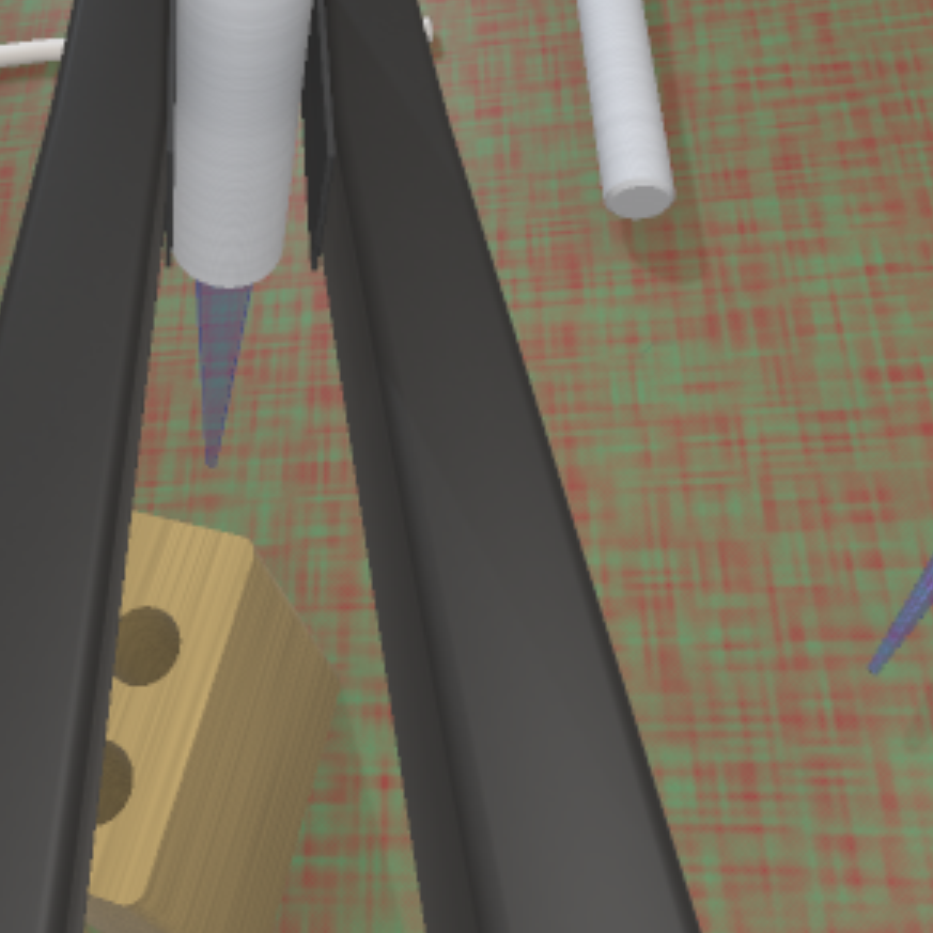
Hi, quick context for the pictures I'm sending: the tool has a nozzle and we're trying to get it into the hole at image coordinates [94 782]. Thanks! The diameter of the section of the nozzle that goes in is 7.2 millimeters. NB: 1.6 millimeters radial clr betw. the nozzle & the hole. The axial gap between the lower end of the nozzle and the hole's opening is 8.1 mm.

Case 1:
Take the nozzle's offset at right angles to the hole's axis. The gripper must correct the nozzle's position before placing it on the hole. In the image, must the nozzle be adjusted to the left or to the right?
To the left
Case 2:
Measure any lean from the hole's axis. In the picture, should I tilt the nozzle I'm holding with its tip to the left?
No
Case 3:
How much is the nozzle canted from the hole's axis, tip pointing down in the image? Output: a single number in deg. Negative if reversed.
1
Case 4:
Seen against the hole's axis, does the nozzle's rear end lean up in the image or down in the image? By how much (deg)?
Up, 1 deg
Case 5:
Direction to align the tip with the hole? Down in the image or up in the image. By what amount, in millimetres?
Down, 36.3 mm
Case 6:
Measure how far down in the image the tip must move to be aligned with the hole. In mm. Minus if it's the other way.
36.3
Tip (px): [211, 463]
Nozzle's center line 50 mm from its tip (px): [226, 244]
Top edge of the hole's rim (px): [95, 739]
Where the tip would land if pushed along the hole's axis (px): [228, 489]
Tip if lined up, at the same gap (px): [71, 762]
